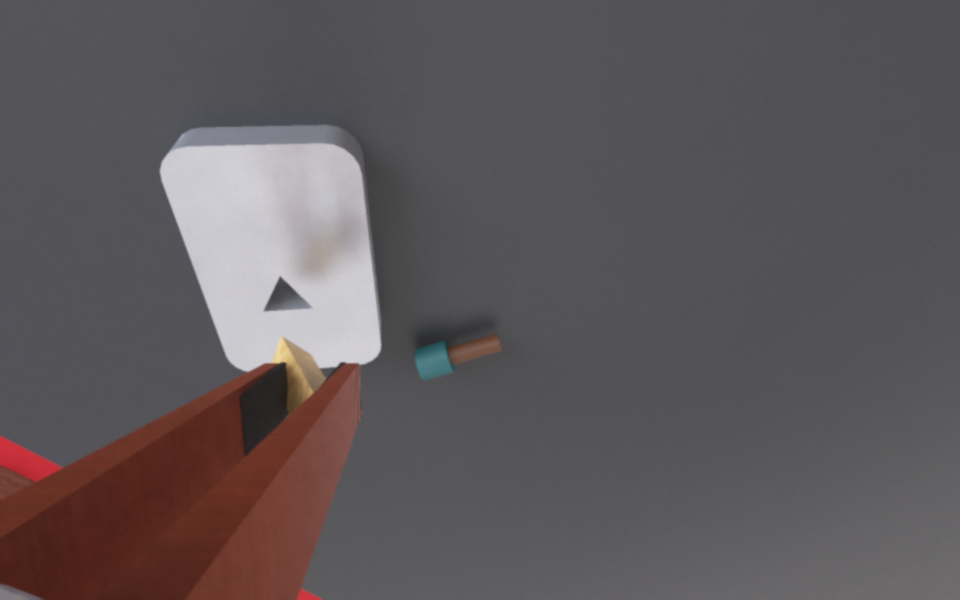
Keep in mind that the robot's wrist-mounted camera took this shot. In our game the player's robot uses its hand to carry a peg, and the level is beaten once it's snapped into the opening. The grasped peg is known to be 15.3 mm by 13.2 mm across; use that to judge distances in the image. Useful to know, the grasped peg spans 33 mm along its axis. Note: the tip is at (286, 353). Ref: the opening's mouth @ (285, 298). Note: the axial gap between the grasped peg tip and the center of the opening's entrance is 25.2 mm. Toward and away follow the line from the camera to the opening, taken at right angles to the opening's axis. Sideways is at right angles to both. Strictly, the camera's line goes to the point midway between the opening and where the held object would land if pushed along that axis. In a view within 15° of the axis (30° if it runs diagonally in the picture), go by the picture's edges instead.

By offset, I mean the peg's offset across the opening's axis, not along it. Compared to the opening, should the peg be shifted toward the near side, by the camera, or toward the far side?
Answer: Toward the near side, 3.3 mm.
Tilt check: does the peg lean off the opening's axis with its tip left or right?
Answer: left
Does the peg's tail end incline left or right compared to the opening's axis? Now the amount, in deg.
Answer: right, 24°
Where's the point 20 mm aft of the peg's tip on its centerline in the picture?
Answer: (307, 390)
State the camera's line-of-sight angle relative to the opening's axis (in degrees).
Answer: 39°
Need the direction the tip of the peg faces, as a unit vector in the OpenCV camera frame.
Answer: [-0.56, -0.54, 0.63]
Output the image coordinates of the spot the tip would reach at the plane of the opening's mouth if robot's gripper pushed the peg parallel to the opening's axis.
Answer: (295, 307)
